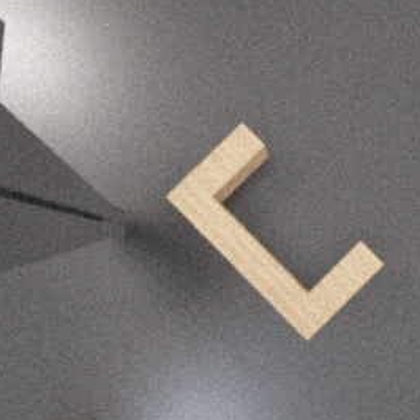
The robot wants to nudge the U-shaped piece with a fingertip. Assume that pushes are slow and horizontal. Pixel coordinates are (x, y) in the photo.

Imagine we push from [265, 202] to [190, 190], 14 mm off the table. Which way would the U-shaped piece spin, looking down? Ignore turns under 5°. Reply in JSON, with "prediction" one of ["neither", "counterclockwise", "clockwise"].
{"prediction": "counterclockwise"}

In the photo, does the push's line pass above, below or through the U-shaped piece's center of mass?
Above it

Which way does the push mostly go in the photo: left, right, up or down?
left
